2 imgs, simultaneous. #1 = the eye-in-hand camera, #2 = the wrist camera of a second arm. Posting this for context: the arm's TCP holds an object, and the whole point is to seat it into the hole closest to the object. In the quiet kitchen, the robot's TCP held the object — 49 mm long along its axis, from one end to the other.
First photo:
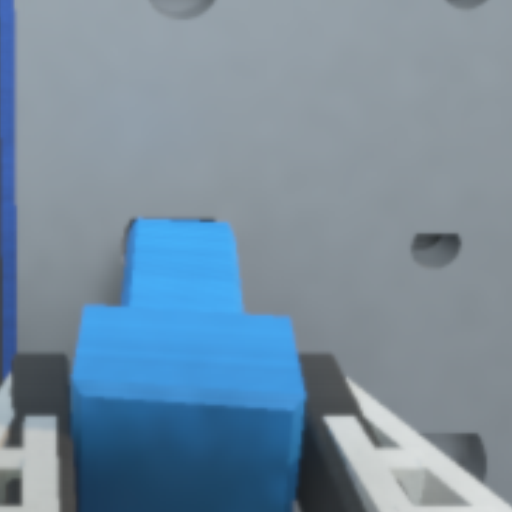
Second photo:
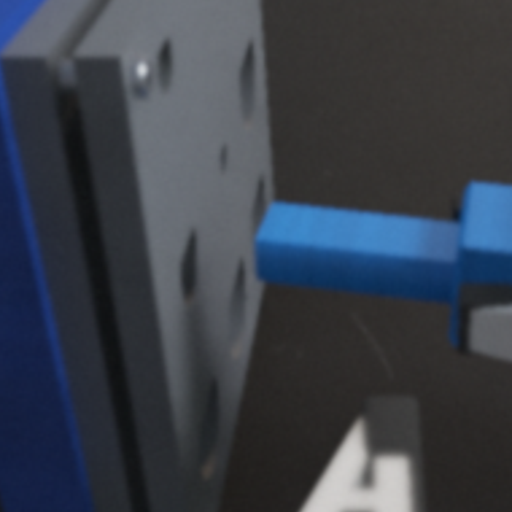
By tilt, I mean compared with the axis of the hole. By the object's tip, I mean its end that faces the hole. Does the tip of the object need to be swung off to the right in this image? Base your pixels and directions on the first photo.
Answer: No.

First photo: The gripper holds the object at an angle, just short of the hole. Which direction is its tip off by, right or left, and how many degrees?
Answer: Right, 7.5 degrees

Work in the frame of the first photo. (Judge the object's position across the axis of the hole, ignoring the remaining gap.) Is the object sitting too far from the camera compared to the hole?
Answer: No

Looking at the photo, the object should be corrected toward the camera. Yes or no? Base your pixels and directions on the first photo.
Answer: No

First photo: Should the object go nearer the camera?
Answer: No
